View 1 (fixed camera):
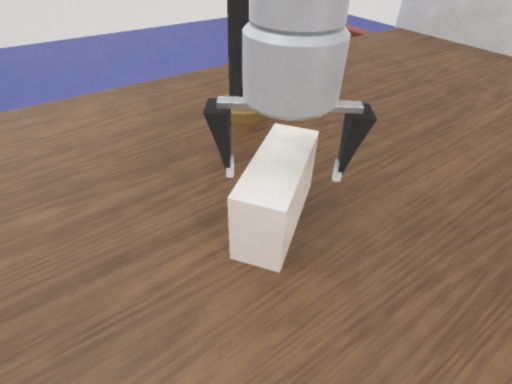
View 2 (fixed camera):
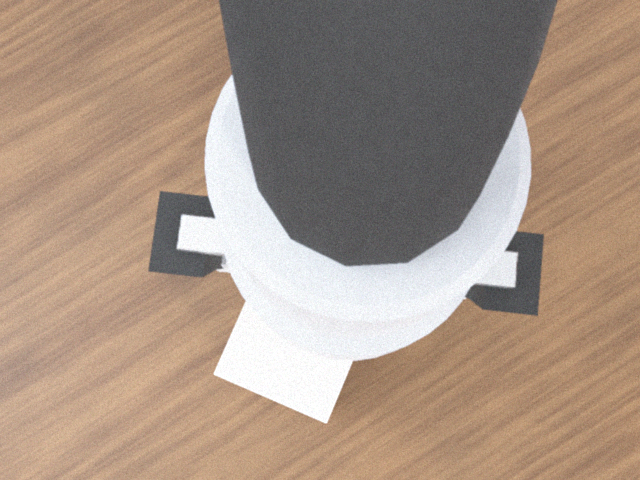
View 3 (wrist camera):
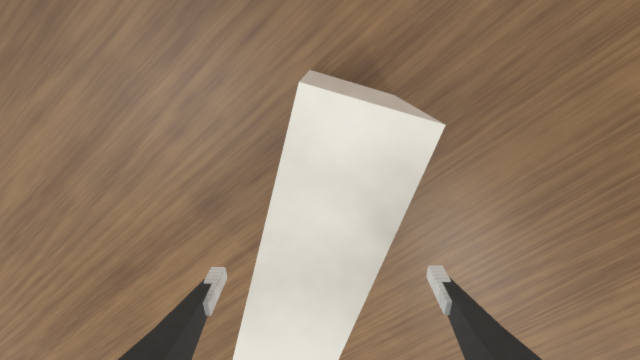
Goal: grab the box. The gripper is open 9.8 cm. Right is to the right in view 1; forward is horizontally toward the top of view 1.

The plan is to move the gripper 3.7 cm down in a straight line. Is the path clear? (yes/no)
yes
